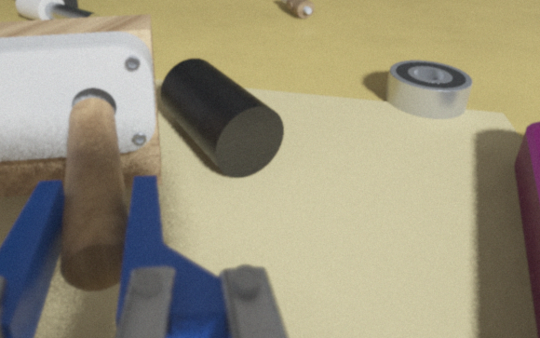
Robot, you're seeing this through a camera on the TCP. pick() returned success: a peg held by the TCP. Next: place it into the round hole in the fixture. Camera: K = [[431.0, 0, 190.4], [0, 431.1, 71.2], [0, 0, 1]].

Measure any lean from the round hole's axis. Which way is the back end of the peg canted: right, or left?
It's canted right.
